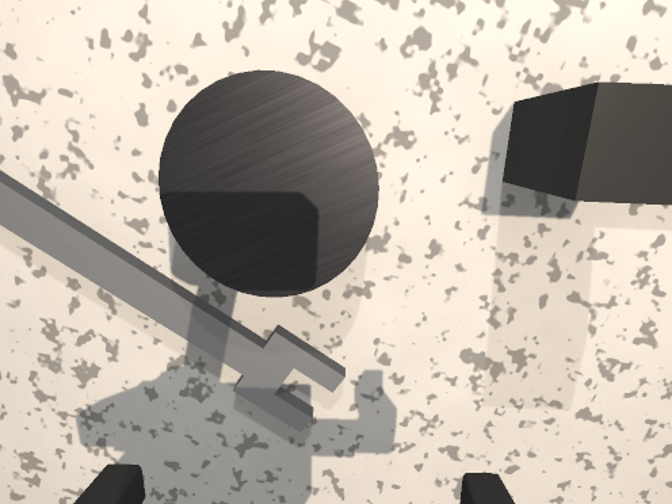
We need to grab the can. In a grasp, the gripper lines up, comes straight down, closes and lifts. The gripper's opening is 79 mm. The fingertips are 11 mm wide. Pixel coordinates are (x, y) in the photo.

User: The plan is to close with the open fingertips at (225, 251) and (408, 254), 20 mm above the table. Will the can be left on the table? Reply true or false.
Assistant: true
